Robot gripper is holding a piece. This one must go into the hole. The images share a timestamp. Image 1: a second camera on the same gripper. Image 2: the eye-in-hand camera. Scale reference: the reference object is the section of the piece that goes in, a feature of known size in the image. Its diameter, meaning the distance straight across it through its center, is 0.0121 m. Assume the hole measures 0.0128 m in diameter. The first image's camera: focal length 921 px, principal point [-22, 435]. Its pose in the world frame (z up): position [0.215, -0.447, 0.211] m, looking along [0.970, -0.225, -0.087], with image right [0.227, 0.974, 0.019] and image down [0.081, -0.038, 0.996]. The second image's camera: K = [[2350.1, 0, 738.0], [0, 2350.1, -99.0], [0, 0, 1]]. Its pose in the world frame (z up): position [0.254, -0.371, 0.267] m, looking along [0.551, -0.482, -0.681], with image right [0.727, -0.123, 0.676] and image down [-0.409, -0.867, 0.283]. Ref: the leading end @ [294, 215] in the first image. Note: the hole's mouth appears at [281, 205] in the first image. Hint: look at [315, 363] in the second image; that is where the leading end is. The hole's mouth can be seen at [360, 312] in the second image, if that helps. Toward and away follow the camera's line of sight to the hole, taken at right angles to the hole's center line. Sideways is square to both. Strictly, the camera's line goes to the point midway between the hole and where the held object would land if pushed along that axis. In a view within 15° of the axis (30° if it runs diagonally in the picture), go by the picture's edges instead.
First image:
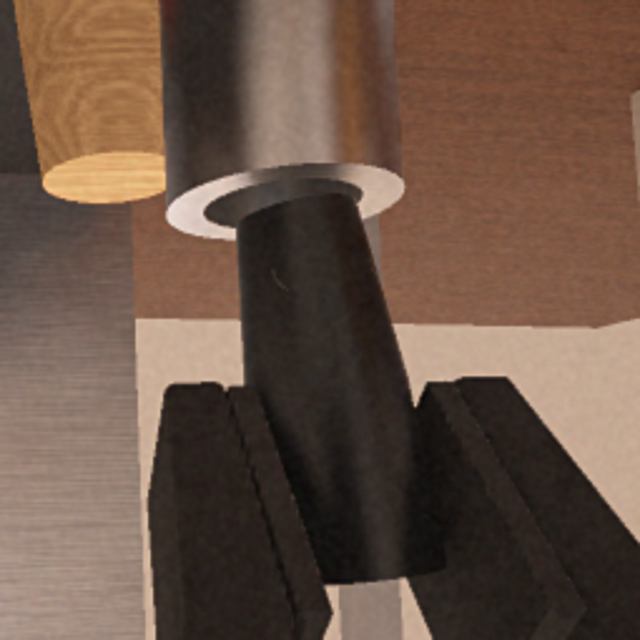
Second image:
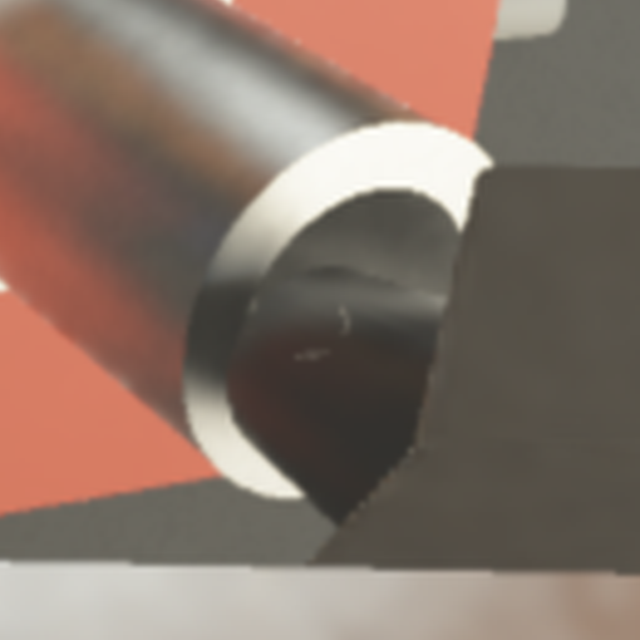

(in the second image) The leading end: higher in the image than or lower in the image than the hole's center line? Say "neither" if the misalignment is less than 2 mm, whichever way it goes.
lower
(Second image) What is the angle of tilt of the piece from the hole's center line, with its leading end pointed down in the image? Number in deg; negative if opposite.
+4
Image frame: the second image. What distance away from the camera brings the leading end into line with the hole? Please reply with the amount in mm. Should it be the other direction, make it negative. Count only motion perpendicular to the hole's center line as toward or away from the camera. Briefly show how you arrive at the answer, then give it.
The second image: leading end at [315, 363], hole at [360, 312]
The first image: leading end at [294, 215], hole at [281, 205]
Let g be the gap along the axis, d the offset away from the second image's camera, and s the offset downward in the second image
s ≈ 3.1 mm
In the second image it looks -0.3 mm out along the axis: 0.69 g + 0.72 d - 0.01 s = -0.3
In the first image it looks 1.0 mm across the axis (right is positive): -0.92 d - 0.4 s = 1.0
Solving: g = 2.2 mm, d = -2.4 mm
Answer: +2.4
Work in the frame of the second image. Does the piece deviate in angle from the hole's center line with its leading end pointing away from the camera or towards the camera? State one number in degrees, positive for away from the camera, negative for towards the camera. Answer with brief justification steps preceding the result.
Leading end at [315, 363]
10 mm back along its center line: [442, 438]
If it were straight, that would be at [444, 461]
The difference has a component of 13.8 px towards the camera
At about 15.88 px/mm, that's 13.8 / 15.88 = 0.9 mm
Its tail end leans asin(0.9 / 10) = 5° that way, so its leading end points away from the camera
Answer: +5
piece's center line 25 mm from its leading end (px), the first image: [347, 528]
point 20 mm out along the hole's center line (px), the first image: [292, 443]
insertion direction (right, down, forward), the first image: [-0.02, -1.00, 0.09]
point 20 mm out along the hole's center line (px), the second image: [633, 506]
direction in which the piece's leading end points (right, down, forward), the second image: [-0.67, -0.18, 0.72]
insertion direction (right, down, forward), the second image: [-0.68, -0.28, 0.68]
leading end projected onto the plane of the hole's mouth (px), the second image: [289, 344]
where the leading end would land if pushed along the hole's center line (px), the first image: [293, 189]
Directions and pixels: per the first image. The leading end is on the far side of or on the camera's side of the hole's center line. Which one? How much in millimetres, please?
camera's side, 3.8 mm
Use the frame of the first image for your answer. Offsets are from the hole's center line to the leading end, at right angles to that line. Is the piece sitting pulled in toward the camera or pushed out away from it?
Pulled in toward the camera, 3.8 mm.
